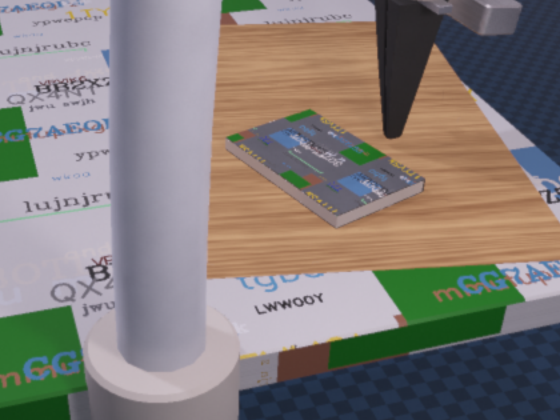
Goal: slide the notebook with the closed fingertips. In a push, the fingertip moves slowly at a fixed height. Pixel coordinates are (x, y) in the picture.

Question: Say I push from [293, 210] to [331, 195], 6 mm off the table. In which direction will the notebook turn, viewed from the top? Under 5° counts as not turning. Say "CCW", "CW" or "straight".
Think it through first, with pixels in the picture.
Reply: In the picture, it goes mostly right.
The center of mass is at [321, 163].
The push's line passes below the center of mass.
Pushing right, below the center of mass, turns it counterclockwise.
Answer: CCW
